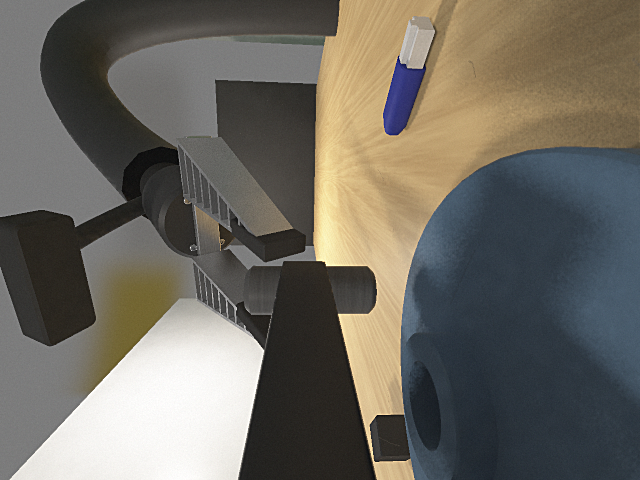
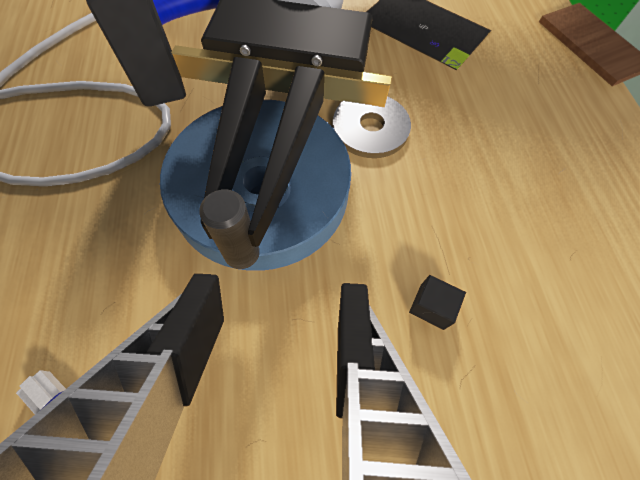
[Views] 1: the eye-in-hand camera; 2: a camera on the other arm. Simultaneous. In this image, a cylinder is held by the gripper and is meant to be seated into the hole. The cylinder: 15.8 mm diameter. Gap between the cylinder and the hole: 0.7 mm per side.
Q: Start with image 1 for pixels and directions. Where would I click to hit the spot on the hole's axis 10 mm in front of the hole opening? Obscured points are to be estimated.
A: (377, 404)
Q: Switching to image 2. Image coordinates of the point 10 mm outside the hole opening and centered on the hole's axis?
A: (257, 167)
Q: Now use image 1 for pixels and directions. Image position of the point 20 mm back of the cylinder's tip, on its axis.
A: (312, 289)
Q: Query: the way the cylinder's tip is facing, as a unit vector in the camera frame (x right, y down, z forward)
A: [1.00, 0.01, 0.06]
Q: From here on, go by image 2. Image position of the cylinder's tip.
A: (242, 253)
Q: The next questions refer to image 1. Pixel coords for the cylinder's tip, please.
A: (372, 289)
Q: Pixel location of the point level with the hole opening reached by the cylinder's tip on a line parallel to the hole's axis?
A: (379, 289)
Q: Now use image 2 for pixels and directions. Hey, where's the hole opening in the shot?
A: (260, 179)
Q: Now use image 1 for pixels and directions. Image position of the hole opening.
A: (423, 403)
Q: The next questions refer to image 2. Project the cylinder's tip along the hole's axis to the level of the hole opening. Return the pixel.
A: (243, 256)
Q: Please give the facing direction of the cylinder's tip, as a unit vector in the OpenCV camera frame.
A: [-0.02, 0.43, 0.90]
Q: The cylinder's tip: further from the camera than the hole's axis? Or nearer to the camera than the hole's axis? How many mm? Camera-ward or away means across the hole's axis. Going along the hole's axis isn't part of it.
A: 37.4 mm nearer
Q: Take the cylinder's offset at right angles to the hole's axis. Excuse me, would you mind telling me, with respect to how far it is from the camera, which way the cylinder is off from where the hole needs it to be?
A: Too near the camera
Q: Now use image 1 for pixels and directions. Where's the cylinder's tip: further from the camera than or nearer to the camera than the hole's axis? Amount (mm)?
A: 29.9 mm further
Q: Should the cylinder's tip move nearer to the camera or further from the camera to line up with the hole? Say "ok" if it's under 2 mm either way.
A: nearer
